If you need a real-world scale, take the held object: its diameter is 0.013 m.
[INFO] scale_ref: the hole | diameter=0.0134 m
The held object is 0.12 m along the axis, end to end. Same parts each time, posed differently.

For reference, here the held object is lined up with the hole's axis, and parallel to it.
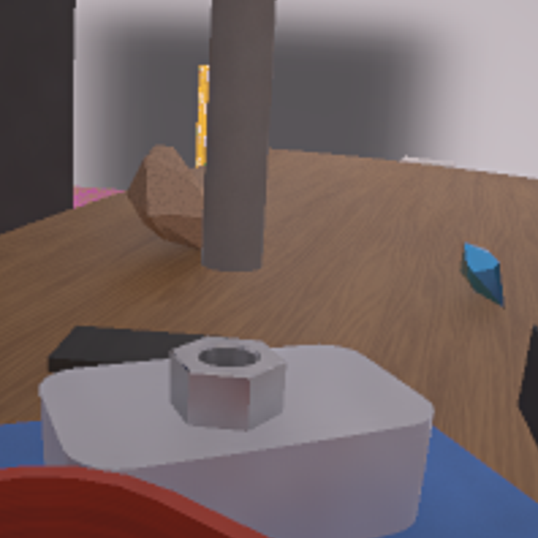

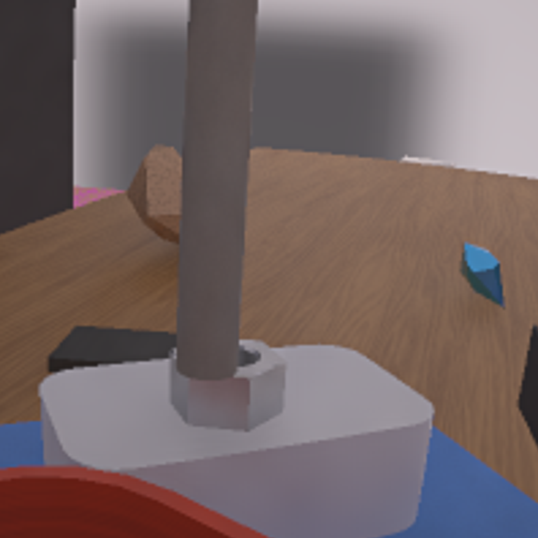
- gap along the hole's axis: 0.3 mm

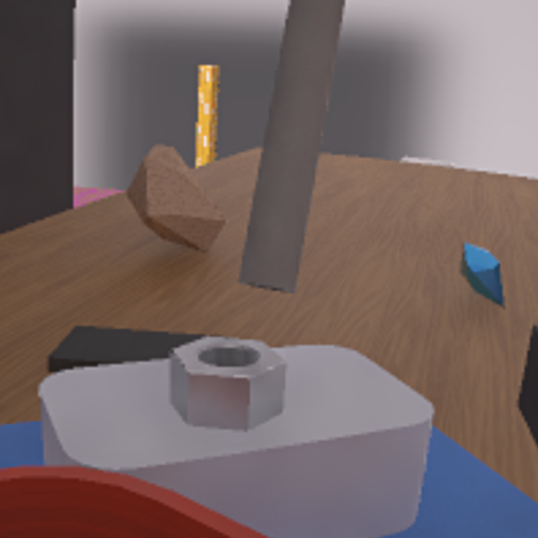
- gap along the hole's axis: 14.1 mm

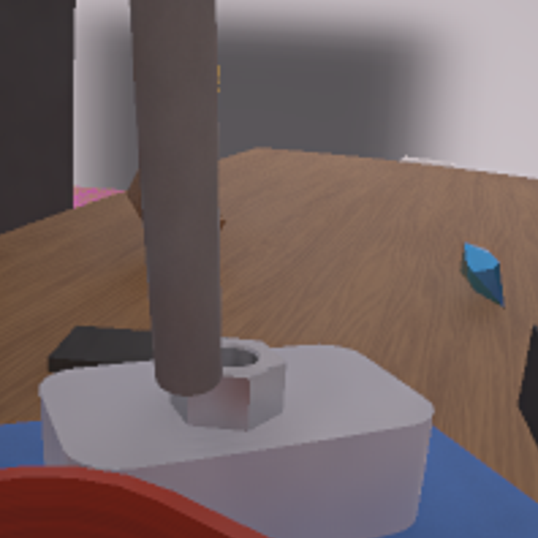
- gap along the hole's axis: 4.3 mm

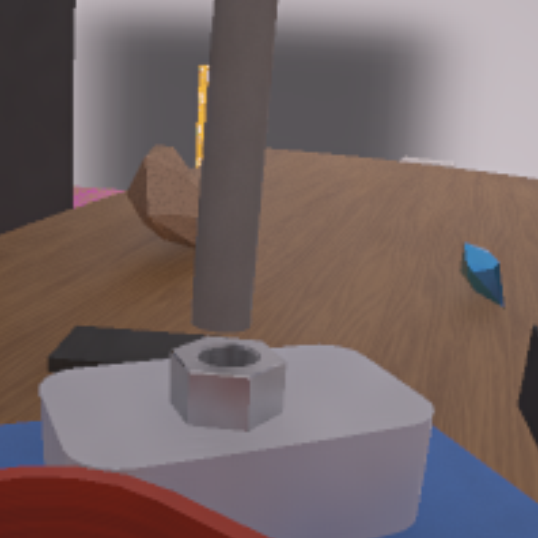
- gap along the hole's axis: 7.6 mm

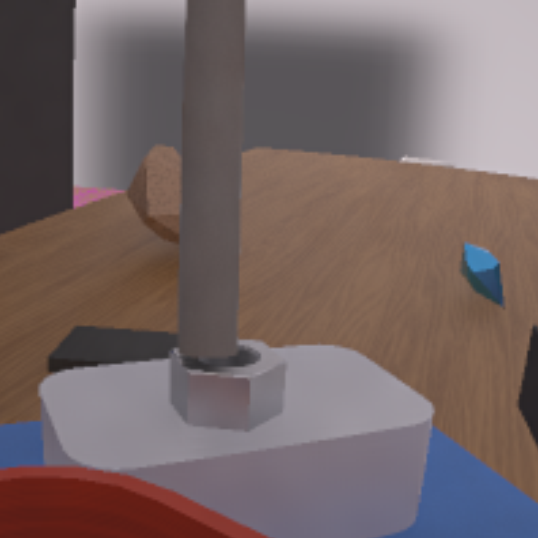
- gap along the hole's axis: 1.6 mm

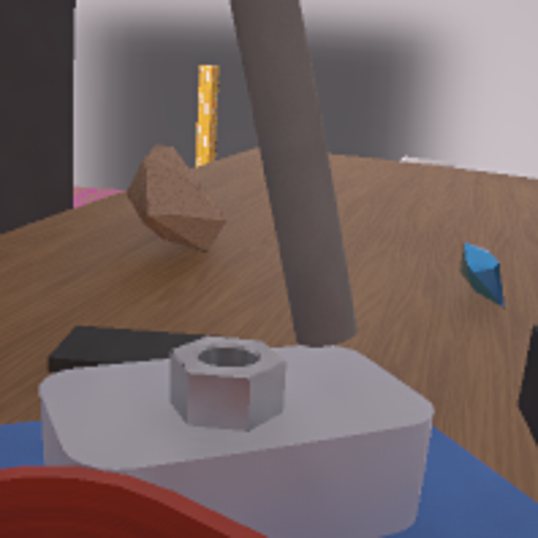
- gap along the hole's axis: 8.9 mm

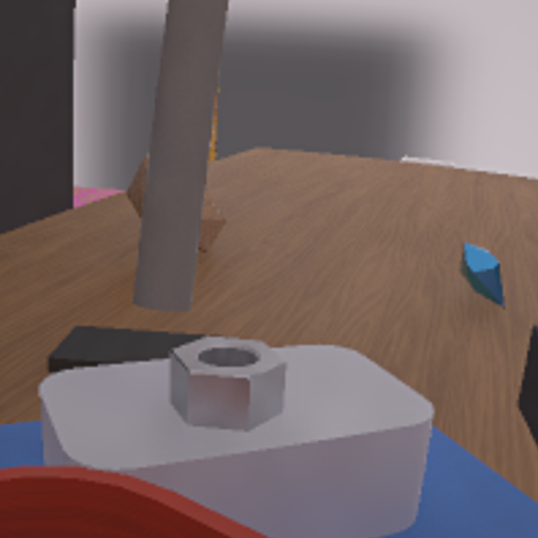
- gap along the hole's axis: 9.9 mm
